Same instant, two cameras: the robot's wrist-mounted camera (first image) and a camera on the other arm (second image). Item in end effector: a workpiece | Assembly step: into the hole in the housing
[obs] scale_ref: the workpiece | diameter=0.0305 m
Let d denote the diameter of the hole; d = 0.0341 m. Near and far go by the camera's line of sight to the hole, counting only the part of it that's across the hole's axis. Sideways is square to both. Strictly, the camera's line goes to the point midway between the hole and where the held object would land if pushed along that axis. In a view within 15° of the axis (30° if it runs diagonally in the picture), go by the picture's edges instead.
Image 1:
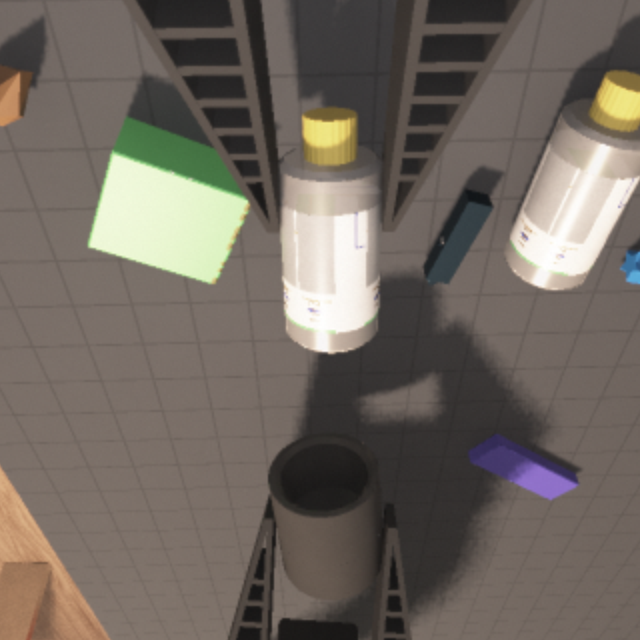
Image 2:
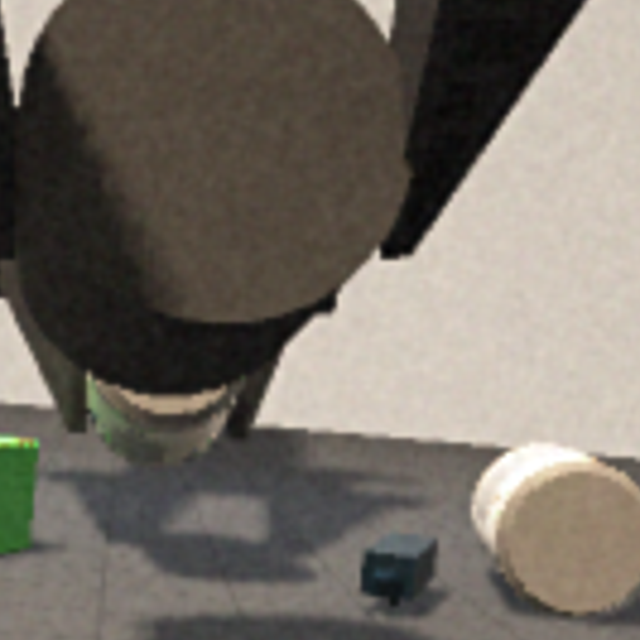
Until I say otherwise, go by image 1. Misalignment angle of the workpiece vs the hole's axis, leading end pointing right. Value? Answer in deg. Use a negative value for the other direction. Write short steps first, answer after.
Leading end at [331, 329]
50 mm back along its center line: [330, 187]
If it were straight, that would be at [319, 189]
The difference has a component of 11.5 px right
At about 3.41 px/mm, that's 11.5 / 3.41 = 3.4 mm
Its tail end leans asin(3.4 / 50) = 4° that way, so its leading end points left
So: -4

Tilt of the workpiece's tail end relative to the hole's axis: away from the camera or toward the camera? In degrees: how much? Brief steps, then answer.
If it were straight, the workpiece would be seen about 55° from end-on
It's seen about 57° from end-on
Its tail end leans 57 - 55 = 2° away from the camera, so its leading end points toward the camera
So: 2° away

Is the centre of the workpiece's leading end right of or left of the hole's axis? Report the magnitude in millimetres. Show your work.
Leading end at [331, 329], hole at [323, 471]
Gap along the axis ≈ 66.3 mm
Pushed straight in, it lands at [344, 469]
Its miss has a component of 20.9 px right
Scale that way ≈ 2.58 px/mm
Offset = 20.9 / 2.58 = 8.1 mm
So: 8.1 mm right
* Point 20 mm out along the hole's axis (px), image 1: [319, 433]
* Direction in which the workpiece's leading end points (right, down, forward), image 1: [0.02, 0.86, 0.51]
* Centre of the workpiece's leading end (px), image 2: [170, 342]
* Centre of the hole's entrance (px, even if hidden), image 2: [167, 244]
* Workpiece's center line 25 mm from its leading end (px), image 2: [164, 370]
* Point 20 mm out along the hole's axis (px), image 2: [152, 278]
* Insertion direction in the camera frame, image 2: [0.13, -0.12, -0.98]
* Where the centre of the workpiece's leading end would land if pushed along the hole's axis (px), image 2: [224, 251]
